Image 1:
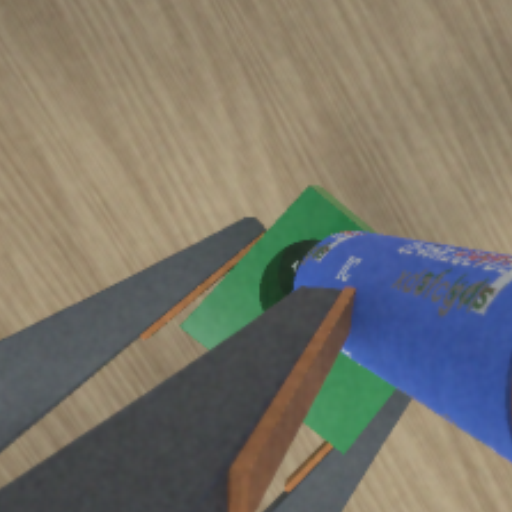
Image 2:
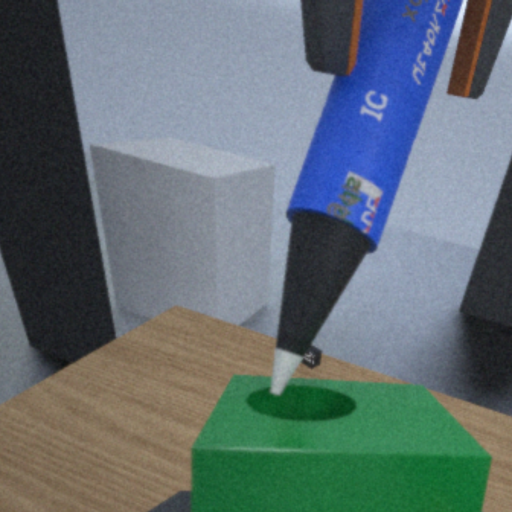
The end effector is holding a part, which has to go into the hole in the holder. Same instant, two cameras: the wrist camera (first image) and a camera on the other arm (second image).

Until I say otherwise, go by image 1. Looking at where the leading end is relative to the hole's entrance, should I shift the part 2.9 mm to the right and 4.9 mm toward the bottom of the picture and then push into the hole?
Not yet. Tilt the part's rear end 20° to the left, pivoting on its leading end. Then make that move, and slide it straight in.

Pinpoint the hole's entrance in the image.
(310, 288)

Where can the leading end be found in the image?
(297, 266)

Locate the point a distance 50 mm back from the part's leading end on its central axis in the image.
(386, 299)

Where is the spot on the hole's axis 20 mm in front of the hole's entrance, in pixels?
(301, 304)

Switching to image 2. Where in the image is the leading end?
(275, 393)

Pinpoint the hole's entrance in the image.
(302, 401)

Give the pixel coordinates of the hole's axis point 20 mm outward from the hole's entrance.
(309, 295)

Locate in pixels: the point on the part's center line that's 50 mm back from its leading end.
(359, 153)

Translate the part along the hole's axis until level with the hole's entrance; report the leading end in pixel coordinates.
(274, 396)

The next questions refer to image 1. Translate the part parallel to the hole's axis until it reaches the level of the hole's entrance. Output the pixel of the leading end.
(297, 265)

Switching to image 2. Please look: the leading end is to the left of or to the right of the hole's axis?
left

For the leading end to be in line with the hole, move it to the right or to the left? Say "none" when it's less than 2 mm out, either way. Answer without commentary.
right
